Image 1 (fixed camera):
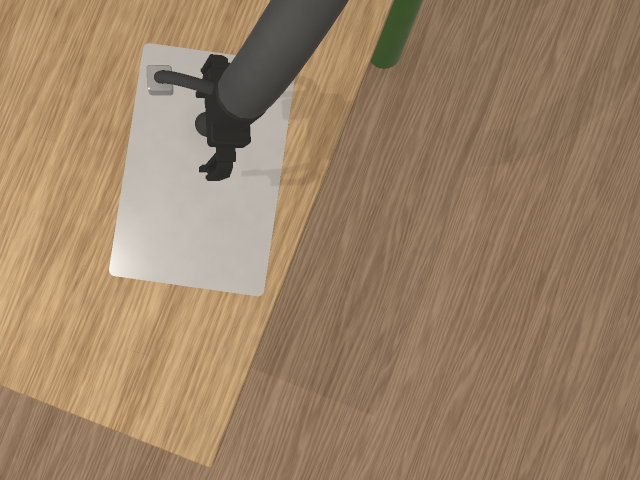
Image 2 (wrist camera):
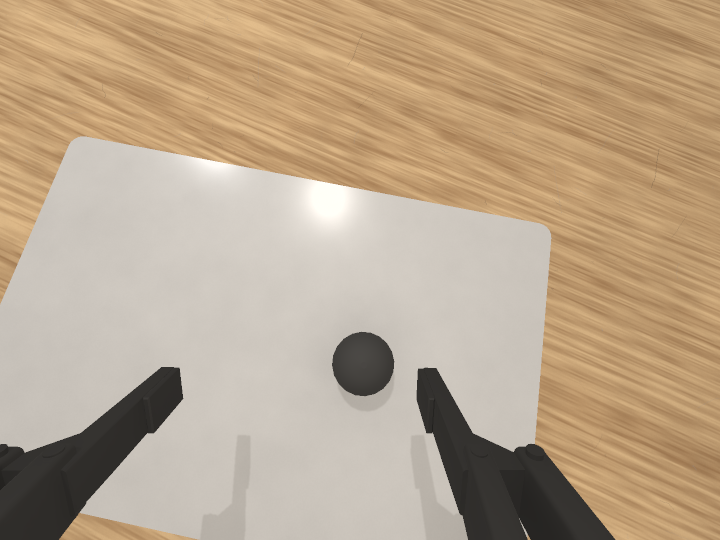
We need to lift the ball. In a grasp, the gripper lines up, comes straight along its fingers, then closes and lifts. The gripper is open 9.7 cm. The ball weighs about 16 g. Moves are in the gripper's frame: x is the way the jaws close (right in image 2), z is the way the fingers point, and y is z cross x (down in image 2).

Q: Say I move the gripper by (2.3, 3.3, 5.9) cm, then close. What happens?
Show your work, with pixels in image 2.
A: Open fingertips: (274, 378) and (434, 378)
Their height above the table: 1.7 cm
Way in: clear.
The fingers overlap it by 1.6 cm from their tips.
Width at the pads: 3.5 cm
Once gripped, the pads press on it about 15° from head-on.
Weight: about 16 g
Center of mass: (363, 363)
The pads can hold that.
Answer: It's held firmly, and lifts cleanly.
